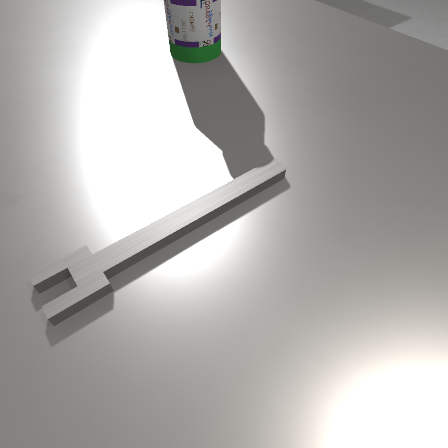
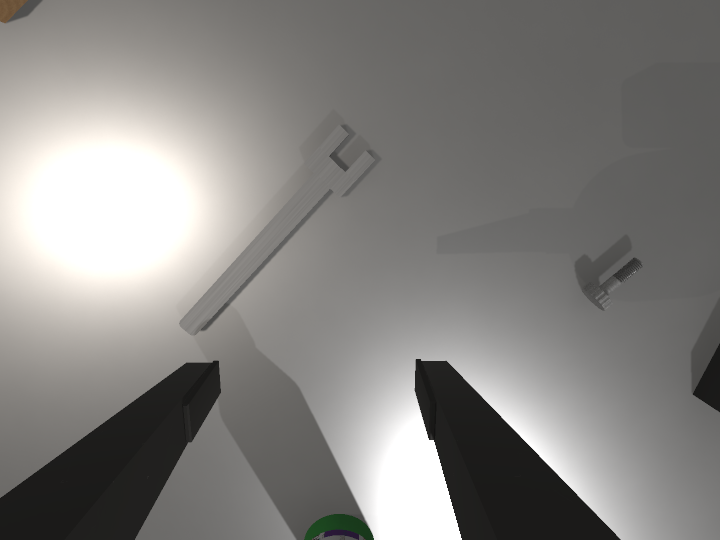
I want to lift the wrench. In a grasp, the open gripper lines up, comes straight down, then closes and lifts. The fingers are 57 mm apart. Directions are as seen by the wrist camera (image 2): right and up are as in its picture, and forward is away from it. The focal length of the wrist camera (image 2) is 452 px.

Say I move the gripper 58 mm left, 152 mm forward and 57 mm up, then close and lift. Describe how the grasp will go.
A finger hits the wrench on the way in.

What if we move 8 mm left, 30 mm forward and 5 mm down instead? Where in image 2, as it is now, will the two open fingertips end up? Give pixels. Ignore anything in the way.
(224, 371) and (382, 370)

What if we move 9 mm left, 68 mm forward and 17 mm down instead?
(246, 379) and (375, 378)

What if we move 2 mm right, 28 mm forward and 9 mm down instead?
(251, 382) and (411, 380)

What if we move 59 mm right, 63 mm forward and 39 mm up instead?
(403, 252) and (534, 251)

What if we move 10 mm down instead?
(220, 411) and (414, 409)

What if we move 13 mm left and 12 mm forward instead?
(190, 367) and (370, 366)

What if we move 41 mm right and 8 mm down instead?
(359, 404) and (552, 403)
